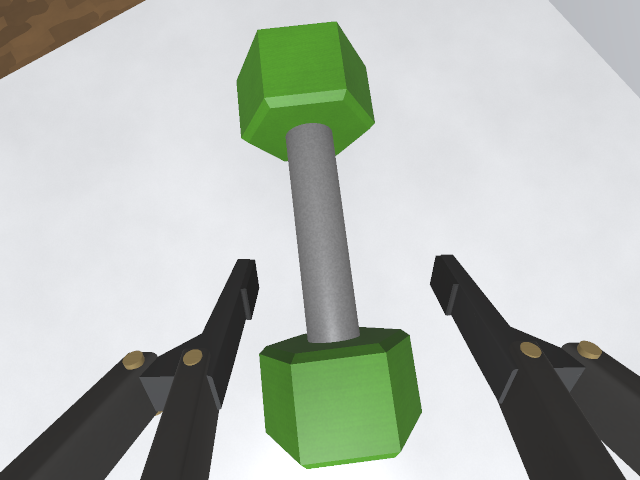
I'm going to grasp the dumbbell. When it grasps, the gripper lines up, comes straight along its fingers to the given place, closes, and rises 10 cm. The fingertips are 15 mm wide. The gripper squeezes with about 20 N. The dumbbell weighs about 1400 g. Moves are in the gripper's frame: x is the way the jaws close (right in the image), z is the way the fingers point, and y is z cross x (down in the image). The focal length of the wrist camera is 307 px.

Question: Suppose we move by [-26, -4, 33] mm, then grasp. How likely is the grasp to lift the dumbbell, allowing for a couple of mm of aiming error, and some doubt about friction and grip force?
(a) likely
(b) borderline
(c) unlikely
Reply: a

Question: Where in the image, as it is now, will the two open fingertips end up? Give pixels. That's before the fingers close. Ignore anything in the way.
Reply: [214, 228] and [359, 224]

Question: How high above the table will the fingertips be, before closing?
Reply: 29 mm
